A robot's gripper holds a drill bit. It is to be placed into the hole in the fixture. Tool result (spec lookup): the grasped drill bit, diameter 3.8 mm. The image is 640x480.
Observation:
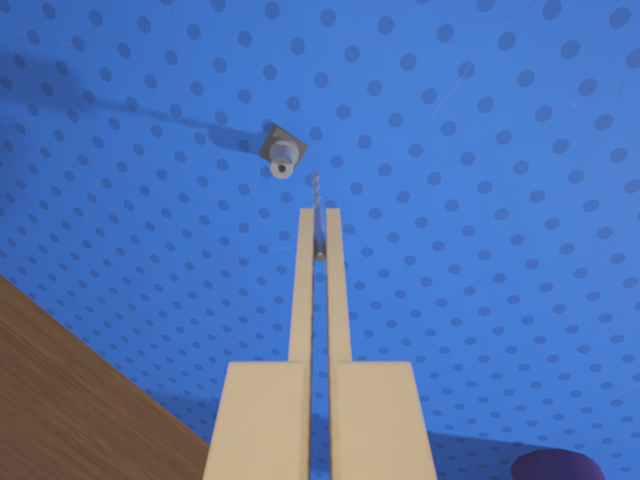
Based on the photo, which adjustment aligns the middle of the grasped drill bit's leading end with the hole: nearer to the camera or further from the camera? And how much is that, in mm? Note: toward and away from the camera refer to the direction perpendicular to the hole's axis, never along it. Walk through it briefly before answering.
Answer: Leading end at [315, 172], hole at [281, 168]
Gap along the axis ≈ 7.6 mm
Pushed straight in, it lands at [315, 165]
Its miss has a component of 7.6 px nearer to the camera
Scale that way ≈ 1.91 px/mm
Offset = 7.6 / 1.91 = 4.0 mm
So: 4.0 mm further
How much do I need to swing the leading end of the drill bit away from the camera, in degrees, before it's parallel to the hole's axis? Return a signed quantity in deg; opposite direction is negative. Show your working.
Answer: Leading end at [315, 172]
50 mm back along its center line: [319, 235]
If it were straight, that would be at [313, 235]
The difference has a component of 0.8 px nearer to the camera
At about 2.31 px/mm, that's 0.8 / 2.31 = 0.3 mm
Its back end leans asin(0.3 / 50) = 0° that way
So: 0
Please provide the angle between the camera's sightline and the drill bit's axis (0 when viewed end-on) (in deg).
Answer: 26
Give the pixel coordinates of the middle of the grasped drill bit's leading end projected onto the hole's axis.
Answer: [279, 176]
